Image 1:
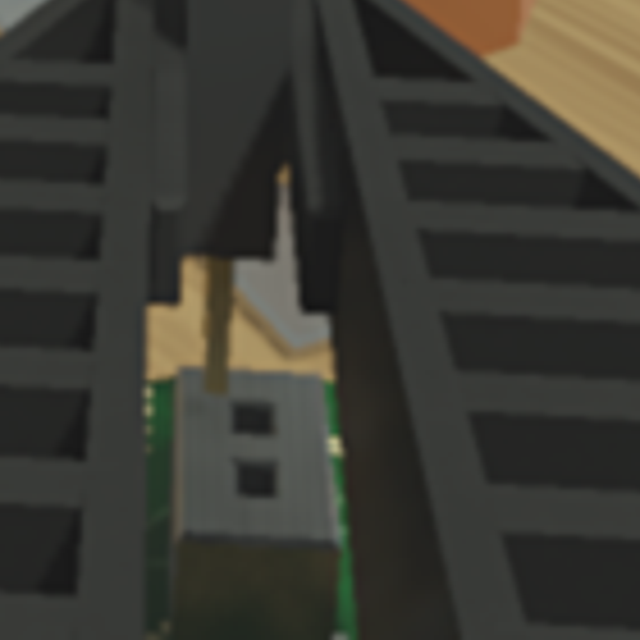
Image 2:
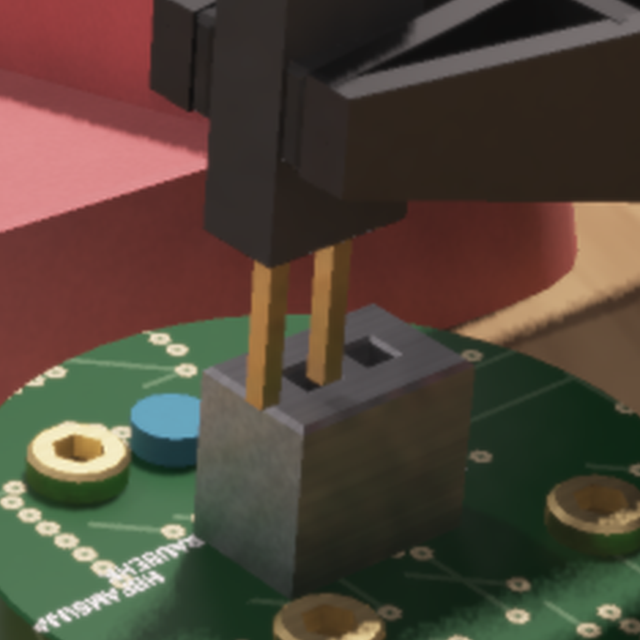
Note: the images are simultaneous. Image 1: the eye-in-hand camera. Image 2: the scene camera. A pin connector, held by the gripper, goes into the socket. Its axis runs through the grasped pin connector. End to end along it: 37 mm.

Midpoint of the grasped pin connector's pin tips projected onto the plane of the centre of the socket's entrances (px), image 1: [213, 375]
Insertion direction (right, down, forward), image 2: [-0.05, 0.90, 0.43]
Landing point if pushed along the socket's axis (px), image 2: [292, 408]
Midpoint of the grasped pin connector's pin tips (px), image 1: [214, 358]
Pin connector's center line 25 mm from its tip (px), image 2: [319, 26]
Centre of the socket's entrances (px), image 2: [339, 363]
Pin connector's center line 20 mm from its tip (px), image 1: [230, 88]
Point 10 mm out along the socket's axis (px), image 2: [350, 224]
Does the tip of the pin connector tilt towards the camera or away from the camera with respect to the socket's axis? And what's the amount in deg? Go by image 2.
0°
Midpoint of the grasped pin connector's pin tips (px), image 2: [293, 390]
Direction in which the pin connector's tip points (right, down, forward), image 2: [-0.05, 0.90, 0.43]
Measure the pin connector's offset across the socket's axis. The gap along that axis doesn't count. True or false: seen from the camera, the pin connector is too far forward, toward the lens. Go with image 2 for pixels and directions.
True
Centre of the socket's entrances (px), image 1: [254, 447]
